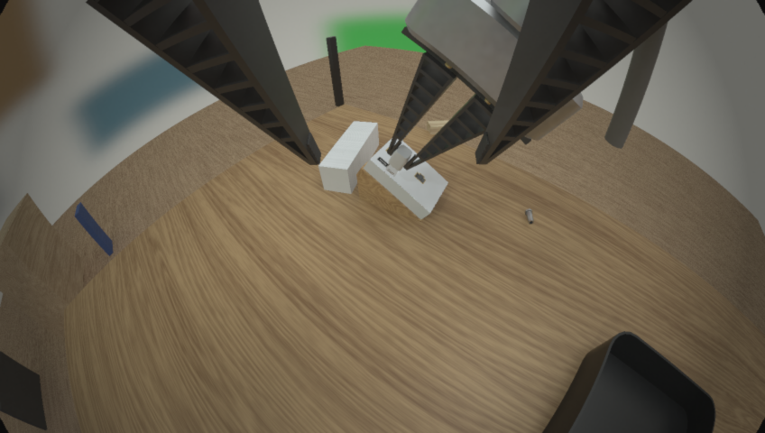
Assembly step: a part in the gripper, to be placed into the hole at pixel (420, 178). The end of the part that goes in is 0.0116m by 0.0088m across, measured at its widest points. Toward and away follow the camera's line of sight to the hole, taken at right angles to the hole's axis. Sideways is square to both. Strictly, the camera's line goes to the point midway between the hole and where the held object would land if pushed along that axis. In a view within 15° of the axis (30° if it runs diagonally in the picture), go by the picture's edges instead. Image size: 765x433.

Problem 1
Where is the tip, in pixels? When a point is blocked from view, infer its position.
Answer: (391, 171)
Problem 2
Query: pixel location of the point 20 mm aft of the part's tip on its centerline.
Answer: (398, 160)
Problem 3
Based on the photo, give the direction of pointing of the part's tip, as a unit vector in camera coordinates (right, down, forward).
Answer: [-0.30, 0.37, 0.88]
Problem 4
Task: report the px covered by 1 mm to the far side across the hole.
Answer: 0.6
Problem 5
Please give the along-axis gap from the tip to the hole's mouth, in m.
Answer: 0.0127
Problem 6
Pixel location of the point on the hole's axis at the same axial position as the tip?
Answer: (426, 172)
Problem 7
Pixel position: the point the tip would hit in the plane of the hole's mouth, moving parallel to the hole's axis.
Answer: (385, 177)
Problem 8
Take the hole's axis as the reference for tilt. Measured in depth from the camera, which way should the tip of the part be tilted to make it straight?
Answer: Toward the camera
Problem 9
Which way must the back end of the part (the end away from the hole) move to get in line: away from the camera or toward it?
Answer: Away from the camera
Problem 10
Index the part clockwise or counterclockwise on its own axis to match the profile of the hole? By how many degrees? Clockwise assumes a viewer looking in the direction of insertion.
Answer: Can't tell exactly from this view: probably between 4° clockwise and 30° counterclockwise. I'd look again from closer, or from another side.
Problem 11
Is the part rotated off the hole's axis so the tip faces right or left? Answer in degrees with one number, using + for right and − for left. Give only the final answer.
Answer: 5
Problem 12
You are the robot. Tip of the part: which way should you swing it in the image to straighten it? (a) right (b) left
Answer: b
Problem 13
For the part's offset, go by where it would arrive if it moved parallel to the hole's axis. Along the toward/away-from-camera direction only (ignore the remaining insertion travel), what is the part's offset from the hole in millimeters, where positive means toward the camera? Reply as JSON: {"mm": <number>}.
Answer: {"mm": 36.2}
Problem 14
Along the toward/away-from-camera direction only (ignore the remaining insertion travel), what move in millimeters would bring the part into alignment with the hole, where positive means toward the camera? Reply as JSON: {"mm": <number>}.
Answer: {"mm": -36.2}
